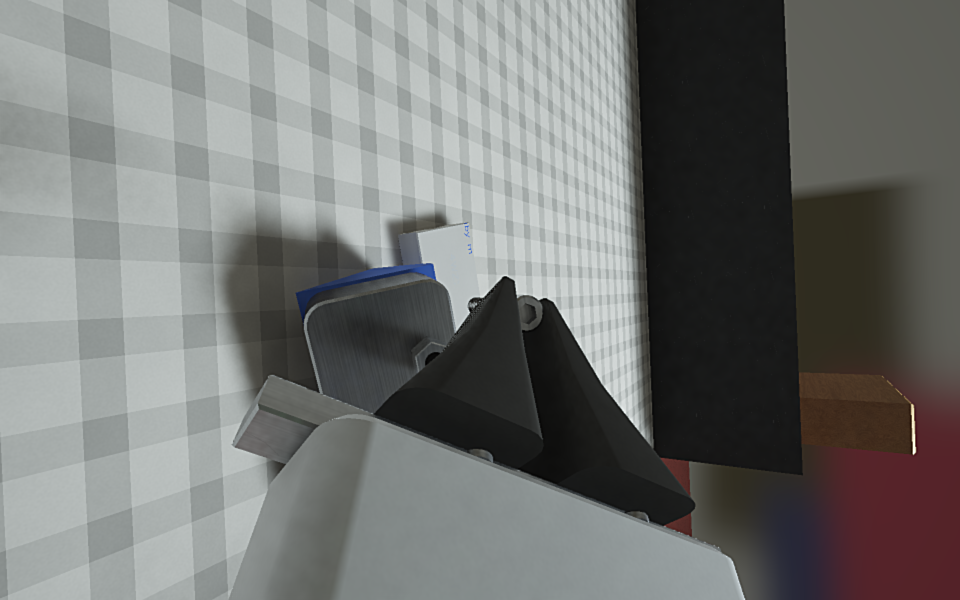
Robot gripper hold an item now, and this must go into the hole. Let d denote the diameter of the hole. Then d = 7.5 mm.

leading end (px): x=475, y=306
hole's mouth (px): x=435, y=362
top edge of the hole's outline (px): x=435, y=351
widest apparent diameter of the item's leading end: 18 px
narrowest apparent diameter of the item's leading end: 17 px
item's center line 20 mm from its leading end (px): x=498, y=309
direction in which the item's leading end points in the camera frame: [-0.32, -0.04, 0.95]
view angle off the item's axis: 19°
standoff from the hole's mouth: 18 mm
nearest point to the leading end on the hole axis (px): x=447, y=377
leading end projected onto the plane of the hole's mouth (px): x=460, y=297
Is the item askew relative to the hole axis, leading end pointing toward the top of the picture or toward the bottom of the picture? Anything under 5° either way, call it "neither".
down
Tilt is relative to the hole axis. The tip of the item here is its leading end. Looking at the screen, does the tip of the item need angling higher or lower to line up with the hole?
Higher
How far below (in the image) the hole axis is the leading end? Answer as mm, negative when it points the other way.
-23
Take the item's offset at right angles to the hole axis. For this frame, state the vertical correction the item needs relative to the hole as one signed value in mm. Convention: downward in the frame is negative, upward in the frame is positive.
-23 mm
